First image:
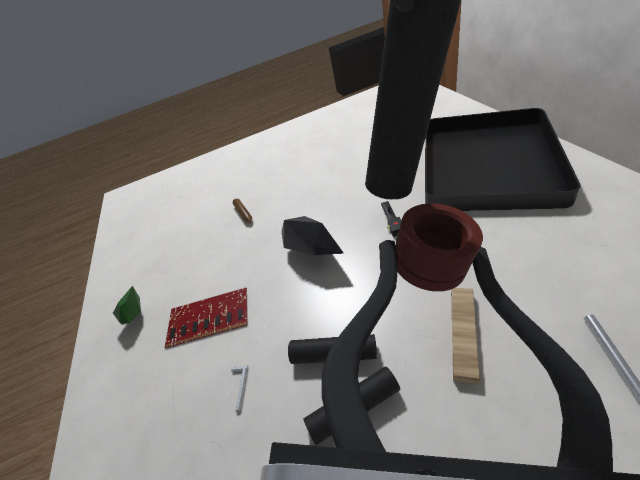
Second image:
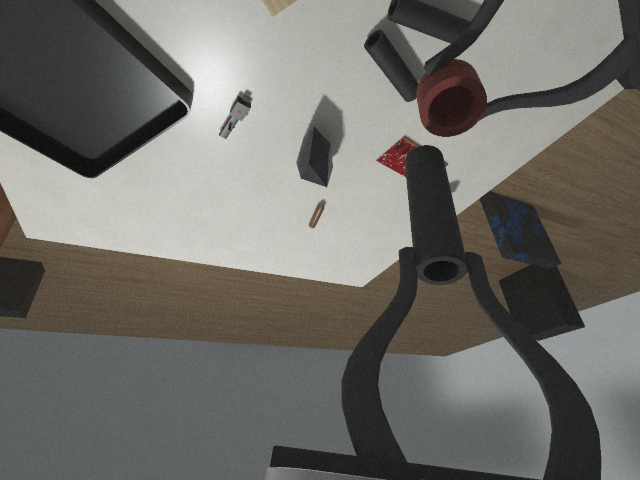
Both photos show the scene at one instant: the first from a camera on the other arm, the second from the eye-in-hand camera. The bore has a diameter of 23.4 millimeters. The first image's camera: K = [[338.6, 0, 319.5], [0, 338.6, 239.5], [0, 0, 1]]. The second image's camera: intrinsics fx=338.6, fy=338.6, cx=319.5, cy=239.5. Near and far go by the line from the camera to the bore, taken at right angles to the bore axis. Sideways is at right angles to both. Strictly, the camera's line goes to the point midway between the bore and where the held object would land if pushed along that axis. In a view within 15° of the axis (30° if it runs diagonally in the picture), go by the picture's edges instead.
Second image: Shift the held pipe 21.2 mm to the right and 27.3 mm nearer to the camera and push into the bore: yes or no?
Yes. It's already straight, so go ahead.
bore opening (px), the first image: (441, 228)
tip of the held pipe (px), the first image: (388, 185)
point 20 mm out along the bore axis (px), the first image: (455, 190)
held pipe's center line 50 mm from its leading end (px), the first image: (409, 78)
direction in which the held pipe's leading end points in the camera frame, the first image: [-0.02, 0.71, 0.70]
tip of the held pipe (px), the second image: (423, 161)
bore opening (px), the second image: (452, 108)
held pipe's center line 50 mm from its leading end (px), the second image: (432, 217)
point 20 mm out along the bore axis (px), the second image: (458, 127)
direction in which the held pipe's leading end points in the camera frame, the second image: [0.11, -0.74, 0.66]
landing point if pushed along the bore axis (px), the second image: (423, 159)
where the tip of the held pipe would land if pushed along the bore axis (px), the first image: (387, 188)
